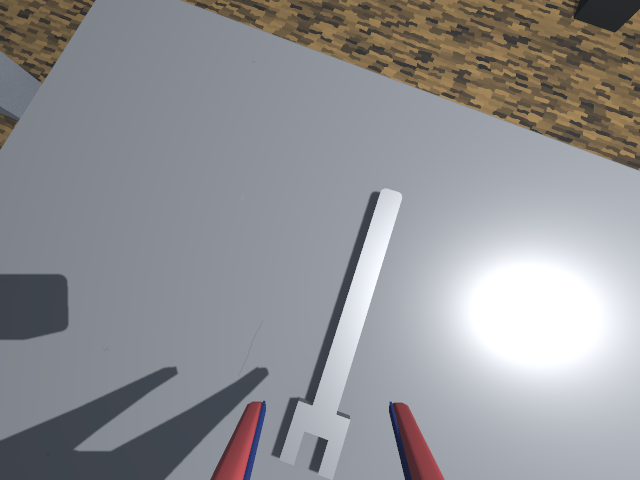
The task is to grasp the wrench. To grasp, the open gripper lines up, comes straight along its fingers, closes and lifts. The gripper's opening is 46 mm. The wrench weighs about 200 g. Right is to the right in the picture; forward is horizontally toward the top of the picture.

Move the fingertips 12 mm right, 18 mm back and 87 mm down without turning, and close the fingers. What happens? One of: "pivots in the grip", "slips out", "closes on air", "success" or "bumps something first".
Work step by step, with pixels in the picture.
Open fingertips: (309, 398) and (386, 399)
Their height above the table: 5 mm
Way in: a finger hits the wrench at (308, 406).
Answer: bumps something first

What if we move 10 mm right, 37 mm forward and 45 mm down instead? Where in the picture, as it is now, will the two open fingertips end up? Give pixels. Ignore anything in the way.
(302, 306) and (391, 306)

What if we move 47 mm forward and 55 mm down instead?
(285, 287) and (368, 288)
